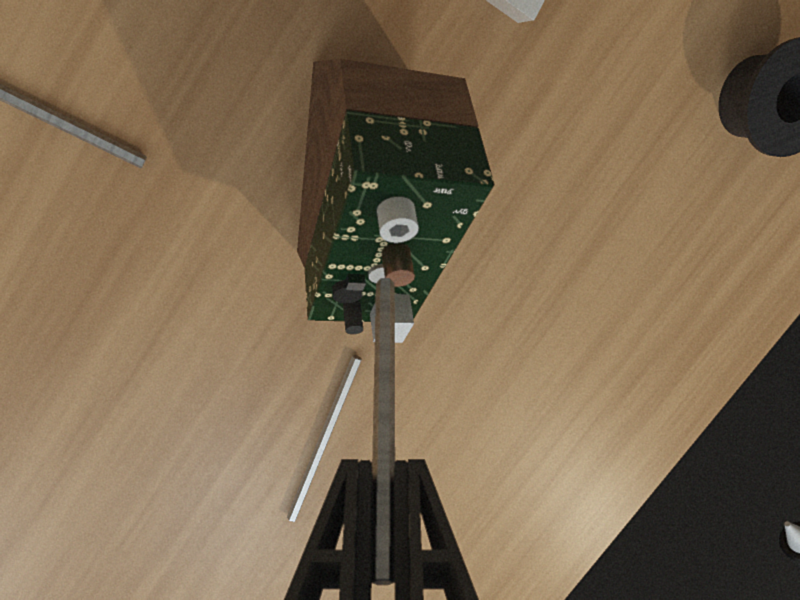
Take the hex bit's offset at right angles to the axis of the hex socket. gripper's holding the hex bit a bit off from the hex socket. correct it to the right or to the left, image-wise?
to the right
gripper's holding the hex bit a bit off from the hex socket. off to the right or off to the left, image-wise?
to the left
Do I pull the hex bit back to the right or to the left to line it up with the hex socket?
right
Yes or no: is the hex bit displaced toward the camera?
No
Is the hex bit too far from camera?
Yes
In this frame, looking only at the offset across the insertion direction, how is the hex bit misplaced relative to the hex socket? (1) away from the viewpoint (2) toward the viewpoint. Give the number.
1
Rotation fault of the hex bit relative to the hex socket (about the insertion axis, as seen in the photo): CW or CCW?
CCW
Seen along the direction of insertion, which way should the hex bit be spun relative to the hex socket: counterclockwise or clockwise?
It should be spun clockwise.
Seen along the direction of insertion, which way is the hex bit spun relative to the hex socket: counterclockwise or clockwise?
It's spun counterclockwise.
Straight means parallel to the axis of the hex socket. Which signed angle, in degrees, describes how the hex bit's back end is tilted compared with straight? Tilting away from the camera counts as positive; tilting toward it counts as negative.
-7°
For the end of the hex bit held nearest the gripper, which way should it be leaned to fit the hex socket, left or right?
right
